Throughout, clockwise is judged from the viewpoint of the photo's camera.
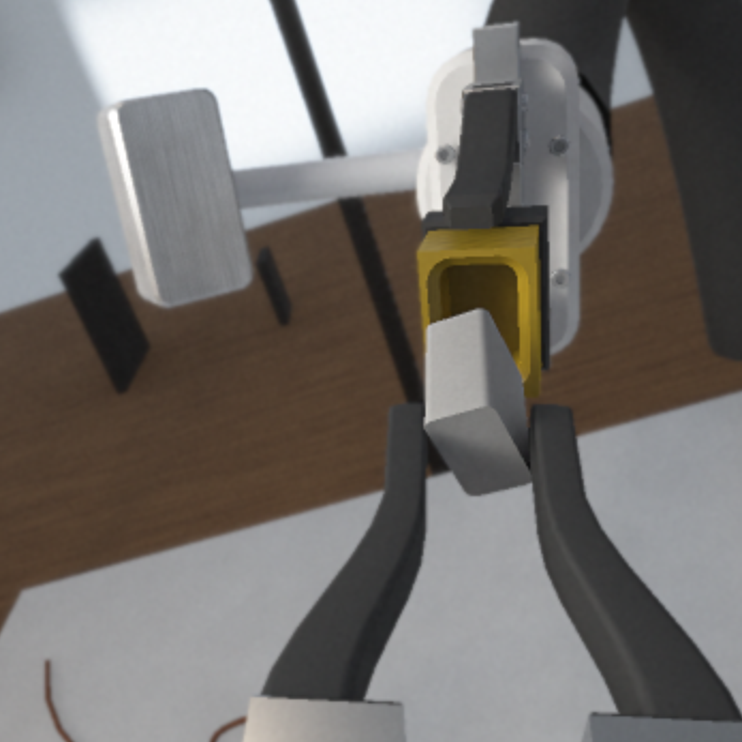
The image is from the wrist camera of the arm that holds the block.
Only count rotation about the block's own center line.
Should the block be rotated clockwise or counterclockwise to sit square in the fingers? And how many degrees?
Clockwise, 23°
